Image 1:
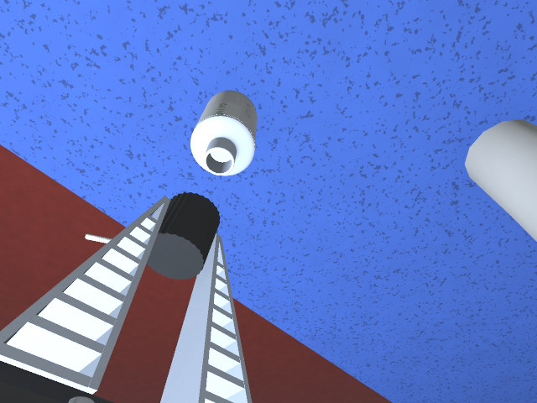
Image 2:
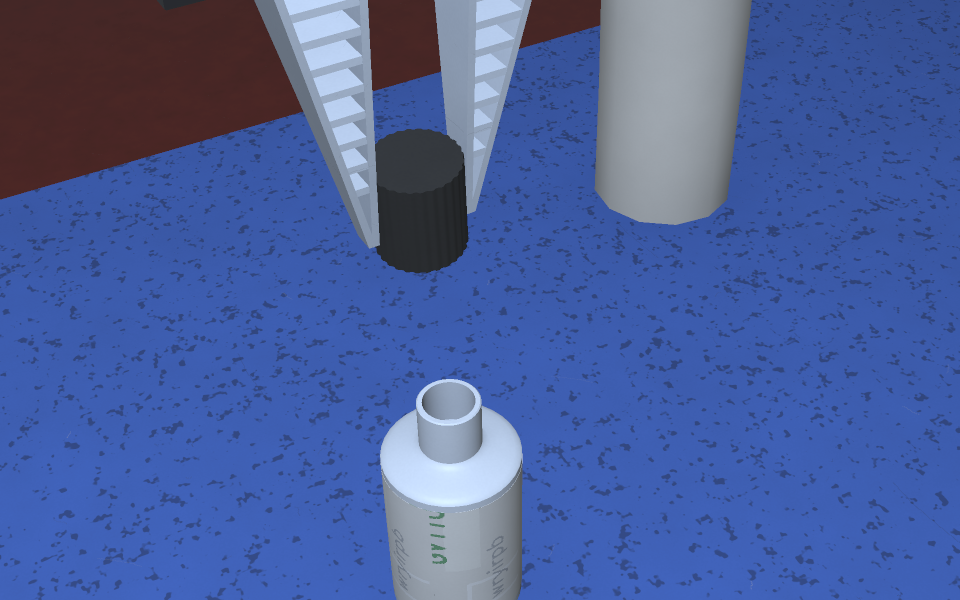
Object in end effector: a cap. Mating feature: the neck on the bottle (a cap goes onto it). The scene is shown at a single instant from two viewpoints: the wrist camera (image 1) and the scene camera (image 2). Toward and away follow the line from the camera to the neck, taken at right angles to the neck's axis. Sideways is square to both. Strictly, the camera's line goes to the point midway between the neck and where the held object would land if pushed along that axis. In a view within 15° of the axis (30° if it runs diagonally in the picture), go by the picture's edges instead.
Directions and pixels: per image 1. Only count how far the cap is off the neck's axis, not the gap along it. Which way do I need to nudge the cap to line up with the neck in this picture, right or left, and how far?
Right, 5 mm

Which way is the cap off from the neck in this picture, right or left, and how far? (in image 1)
Left, 5 mm

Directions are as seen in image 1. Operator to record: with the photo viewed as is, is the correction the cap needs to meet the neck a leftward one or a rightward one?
Rightward

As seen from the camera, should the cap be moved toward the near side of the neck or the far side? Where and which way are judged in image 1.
far

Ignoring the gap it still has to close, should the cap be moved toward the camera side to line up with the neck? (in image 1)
No

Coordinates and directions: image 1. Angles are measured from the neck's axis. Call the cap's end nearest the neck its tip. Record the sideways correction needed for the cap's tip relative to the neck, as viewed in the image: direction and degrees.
Left, 6°

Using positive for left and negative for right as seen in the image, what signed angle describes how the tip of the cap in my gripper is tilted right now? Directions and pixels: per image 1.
-6°

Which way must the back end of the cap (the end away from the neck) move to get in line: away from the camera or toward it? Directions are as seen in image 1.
Toward it

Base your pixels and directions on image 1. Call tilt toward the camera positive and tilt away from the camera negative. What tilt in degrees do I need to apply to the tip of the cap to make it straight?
-3°

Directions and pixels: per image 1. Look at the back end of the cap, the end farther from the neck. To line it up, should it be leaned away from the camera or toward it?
Toward it
